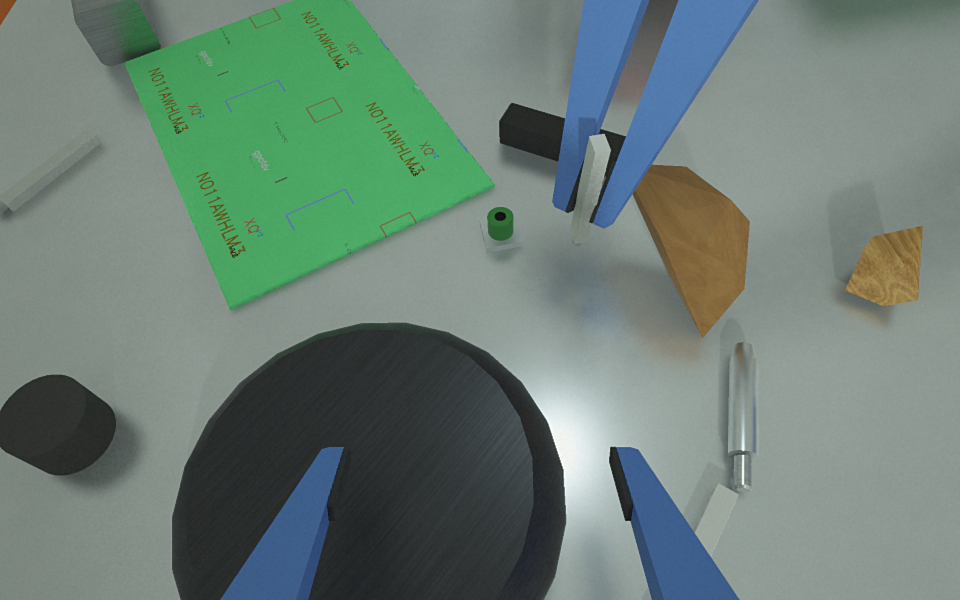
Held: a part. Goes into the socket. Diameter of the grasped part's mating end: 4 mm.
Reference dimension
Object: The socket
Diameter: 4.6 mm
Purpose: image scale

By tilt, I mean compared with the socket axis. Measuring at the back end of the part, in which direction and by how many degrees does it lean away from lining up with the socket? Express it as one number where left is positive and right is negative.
-3°
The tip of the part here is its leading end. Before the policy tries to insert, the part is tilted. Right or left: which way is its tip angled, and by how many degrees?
Left, 3 degrees
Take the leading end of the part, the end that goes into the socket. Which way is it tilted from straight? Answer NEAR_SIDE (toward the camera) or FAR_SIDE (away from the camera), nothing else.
FAR_SIDE
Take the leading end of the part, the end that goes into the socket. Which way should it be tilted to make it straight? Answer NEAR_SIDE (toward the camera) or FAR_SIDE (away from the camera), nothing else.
NEAR_SIDE
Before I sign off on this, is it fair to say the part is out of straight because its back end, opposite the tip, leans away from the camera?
No
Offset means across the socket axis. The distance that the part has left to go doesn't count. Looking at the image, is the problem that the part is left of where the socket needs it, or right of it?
It's right of it.
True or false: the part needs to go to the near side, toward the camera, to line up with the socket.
False
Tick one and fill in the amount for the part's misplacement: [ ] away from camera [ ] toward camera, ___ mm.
Toward camera, 11.7 mm
